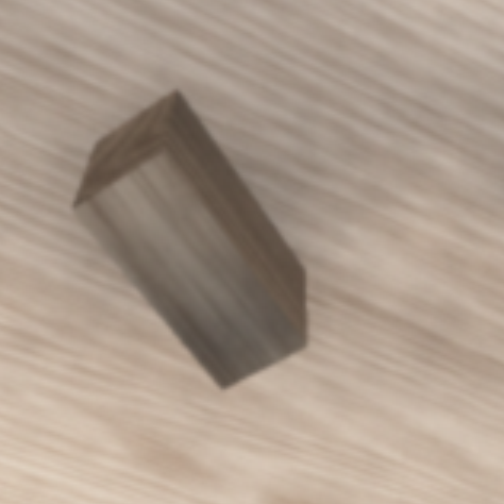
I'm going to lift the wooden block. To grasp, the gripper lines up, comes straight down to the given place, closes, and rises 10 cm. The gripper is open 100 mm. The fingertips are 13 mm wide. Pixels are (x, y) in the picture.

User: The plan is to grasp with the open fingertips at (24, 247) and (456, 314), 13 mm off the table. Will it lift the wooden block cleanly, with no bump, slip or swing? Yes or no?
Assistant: Yes
